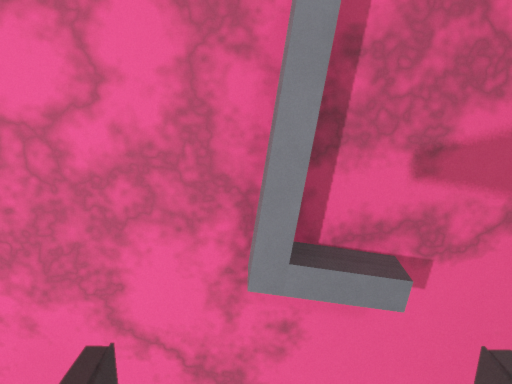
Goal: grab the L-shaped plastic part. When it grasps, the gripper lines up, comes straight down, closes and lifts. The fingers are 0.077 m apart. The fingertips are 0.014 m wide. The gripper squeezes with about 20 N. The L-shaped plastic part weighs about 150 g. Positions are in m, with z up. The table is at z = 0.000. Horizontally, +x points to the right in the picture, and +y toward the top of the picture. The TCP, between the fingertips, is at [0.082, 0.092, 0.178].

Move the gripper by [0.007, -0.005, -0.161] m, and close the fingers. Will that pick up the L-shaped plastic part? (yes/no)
yes

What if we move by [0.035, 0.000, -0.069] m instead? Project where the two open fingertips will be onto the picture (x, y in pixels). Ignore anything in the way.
[269, 239] and [476, 242]

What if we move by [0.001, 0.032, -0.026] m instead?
[140, 191] and [446, 195]
